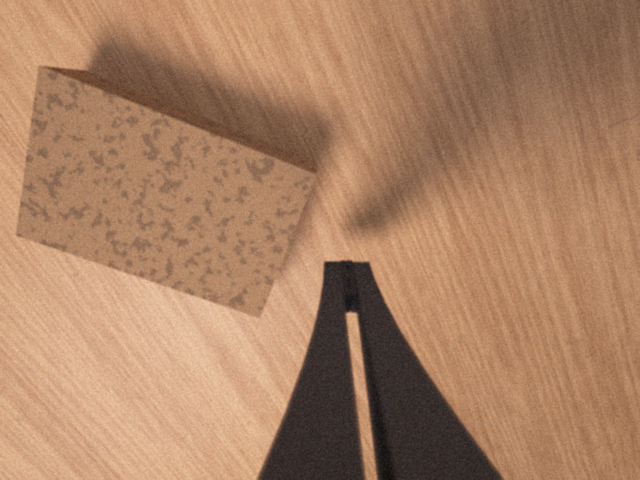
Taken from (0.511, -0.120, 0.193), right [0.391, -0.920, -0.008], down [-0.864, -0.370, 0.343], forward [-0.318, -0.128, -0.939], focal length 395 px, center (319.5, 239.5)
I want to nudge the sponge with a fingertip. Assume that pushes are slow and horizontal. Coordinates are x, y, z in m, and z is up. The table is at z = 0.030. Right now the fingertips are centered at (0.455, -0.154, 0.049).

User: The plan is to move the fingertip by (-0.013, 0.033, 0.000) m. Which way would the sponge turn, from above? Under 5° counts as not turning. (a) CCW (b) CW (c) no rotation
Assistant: b

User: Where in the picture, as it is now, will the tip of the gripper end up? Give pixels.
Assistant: (257, 266)

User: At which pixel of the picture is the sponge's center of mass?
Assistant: (174, 197)
